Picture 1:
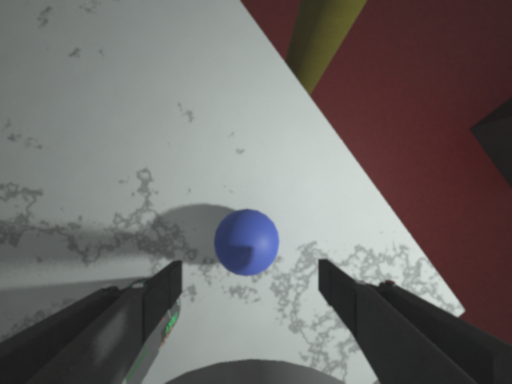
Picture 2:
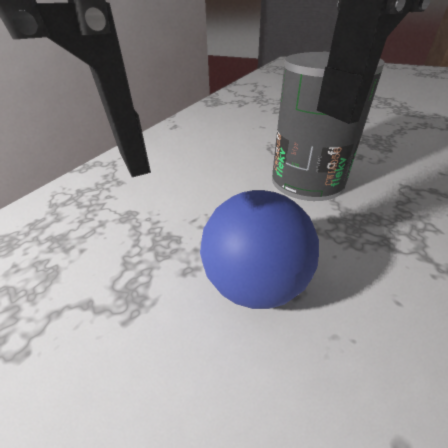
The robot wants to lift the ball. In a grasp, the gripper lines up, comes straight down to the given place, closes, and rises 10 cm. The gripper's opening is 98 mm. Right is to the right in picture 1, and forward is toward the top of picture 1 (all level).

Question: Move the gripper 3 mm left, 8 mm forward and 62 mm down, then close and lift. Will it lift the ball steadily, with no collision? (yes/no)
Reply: yes

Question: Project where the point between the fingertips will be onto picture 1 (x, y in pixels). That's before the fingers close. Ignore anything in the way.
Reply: (247, 242)

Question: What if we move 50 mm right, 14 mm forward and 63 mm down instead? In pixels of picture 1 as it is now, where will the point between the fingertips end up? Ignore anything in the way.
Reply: (297, 236)

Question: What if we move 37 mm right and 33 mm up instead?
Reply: (316, 299)
